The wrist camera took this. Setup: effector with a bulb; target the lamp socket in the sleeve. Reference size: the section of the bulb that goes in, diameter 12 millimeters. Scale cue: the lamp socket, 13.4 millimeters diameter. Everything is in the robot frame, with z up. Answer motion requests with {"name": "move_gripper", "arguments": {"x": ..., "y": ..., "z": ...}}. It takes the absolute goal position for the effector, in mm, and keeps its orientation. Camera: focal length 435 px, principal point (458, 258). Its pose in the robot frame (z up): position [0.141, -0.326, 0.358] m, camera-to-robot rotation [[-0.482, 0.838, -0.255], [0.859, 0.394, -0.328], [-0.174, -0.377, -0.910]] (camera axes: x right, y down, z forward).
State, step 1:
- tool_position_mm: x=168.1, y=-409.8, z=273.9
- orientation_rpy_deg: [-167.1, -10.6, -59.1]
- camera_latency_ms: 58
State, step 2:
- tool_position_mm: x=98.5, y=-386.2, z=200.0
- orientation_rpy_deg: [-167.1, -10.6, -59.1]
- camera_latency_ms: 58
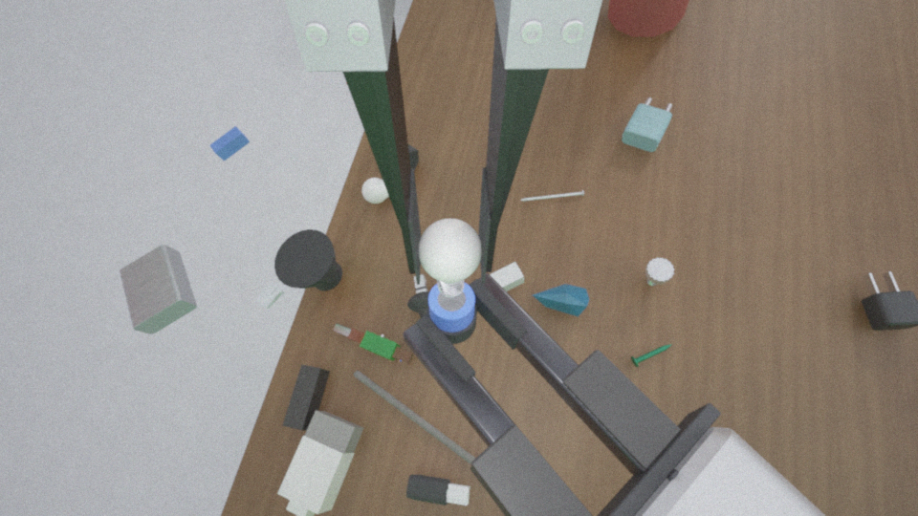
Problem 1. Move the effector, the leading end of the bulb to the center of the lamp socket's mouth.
{"name": "move_gripper", "arguments": {"x": 100.8, "y": -387.6, "z": 185.8}}

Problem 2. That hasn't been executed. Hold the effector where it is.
{"name": "move_gripper", "arguments": {"x": 98.5, "y": -386.2, "z": 200.0}}

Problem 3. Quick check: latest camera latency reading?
58 ms
